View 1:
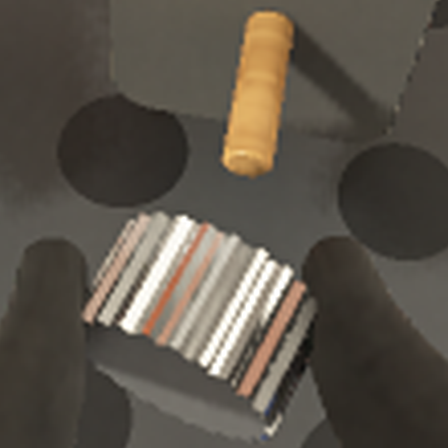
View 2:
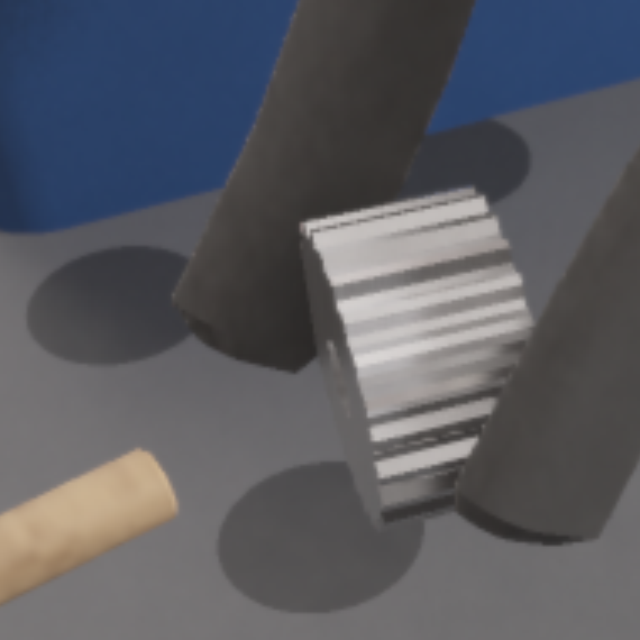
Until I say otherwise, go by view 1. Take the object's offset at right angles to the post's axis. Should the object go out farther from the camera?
Yes
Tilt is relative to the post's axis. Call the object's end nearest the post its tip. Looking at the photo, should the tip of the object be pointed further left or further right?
It should be pointed further left.
